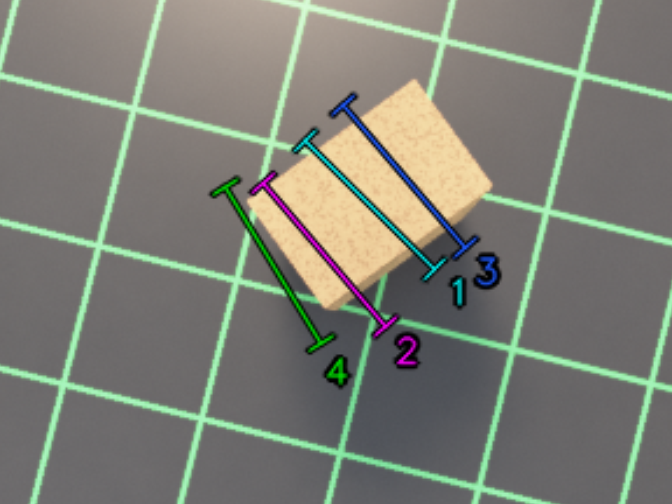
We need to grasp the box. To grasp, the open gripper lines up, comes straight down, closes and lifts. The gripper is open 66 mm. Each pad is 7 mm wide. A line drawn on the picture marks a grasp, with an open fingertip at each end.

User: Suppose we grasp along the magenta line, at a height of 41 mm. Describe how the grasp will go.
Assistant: It's held firmly, and lifts cleanly.
